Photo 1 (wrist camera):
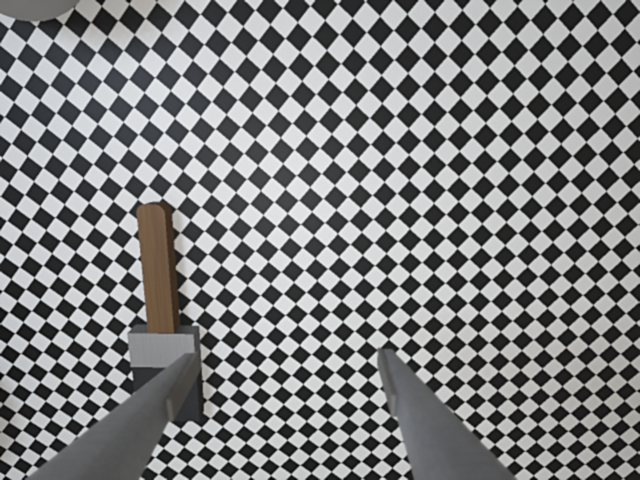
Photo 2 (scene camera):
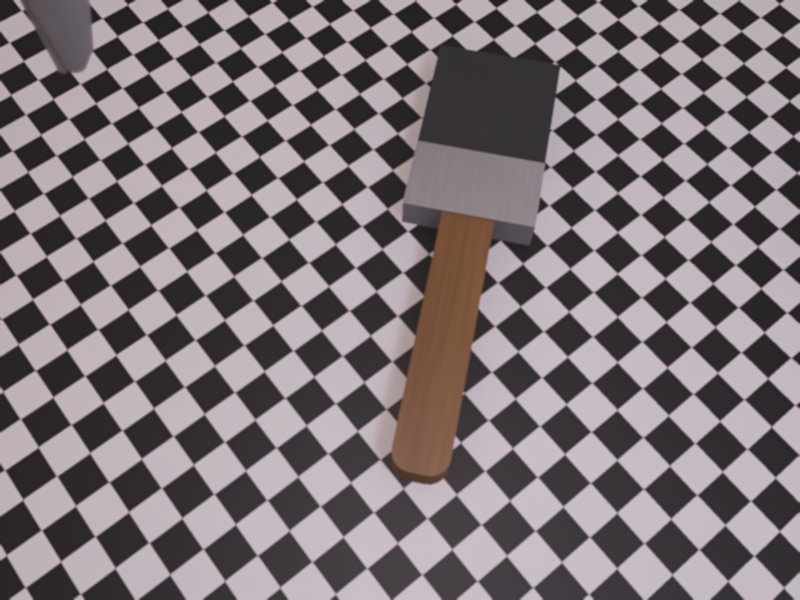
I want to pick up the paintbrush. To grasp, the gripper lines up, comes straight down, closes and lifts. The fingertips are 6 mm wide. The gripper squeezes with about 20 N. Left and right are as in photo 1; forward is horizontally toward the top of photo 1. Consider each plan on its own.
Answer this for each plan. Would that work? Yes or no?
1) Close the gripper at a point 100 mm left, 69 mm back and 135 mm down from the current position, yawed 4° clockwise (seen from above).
Yes
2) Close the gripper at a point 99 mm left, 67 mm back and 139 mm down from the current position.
Yes
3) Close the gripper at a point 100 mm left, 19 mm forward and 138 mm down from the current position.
Yes
